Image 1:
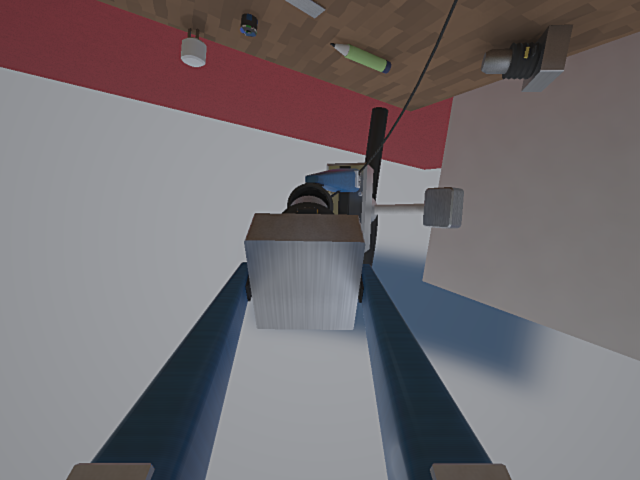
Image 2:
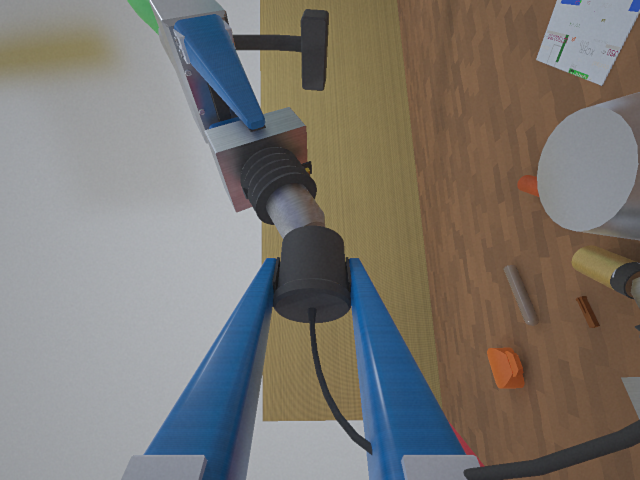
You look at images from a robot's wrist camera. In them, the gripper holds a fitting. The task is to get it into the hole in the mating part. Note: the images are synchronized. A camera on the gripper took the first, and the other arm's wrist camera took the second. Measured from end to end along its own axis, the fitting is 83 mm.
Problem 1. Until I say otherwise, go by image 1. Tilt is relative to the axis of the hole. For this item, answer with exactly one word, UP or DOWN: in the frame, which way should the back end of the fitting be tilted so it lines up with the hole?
UP
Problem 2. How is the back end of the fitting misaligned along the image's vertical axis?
Tilted down
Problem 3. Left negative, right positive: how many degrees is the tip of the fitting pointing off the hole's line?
-2°
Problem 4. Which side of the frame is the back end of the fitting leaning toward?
Right
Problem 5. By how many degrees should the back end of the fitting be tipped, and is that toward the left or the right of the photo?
2°, toward the left.
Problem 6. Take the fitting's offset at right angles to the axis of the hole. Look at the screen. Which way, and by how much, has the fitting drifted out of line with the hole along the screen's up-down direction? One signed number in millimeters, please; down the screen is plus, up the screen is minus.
+2.3 mm
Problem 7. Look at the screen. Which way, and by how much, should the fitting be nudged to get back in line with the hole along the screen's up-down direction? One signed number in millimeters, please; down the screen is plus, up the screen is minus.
-2.3 mm
